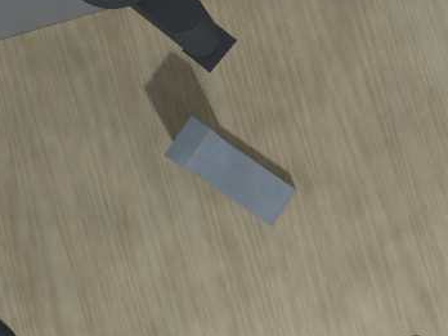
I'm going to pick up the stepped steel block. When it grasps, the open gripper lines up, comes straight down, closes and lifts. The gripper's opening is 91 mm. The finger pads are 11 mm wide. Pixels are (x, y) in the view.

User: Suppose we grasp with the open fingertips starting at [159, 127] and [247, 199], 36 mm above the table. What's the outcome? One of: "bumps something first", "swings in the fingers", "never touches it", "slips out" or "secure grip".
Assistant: secure grip
